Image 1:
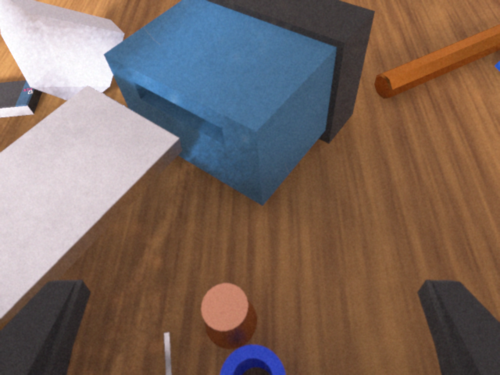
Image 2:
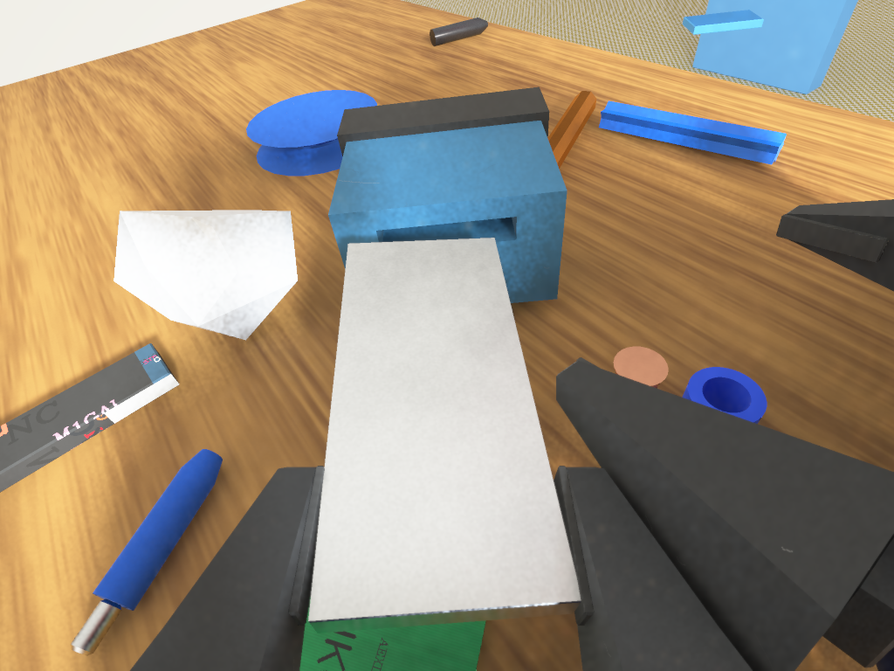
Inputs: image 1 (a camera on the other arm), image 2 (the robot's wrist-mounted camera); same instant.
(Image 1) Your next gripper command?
Tilt the held item's back end 2.2° toward the top of the picture, pivoting on its tip. Roll it 6.0° anticlockwise, as seen from its back end. Move the held item 8.4 mm toward the bottom of the picture and 1.6 mm nearer to the camera. Then push it straight in.
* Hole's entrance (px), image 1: (177, 112)
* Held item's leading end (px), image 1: (134, 116)
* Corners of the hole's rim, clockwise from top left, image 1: (133, 81), (222, 128), (225, 145), (140, 99)
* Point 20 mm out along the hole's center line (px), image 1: (137, 147)
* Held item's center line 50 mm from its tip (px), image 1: (11, 226)
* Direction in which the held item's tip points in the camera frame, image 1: [0.55, -0.70, 0.44]
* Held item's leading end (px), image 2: (422, 249)
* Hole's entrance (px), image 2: (447, 235)
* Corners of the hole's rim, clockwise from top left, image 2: (376, 230), (516, 216), (516, 239), (381, 252)
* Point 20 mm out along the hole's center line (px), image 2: (448, 276)
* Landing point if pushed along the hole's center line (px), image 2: (422, 224)
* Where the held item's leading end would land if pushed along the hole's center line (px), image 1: (160, 95)
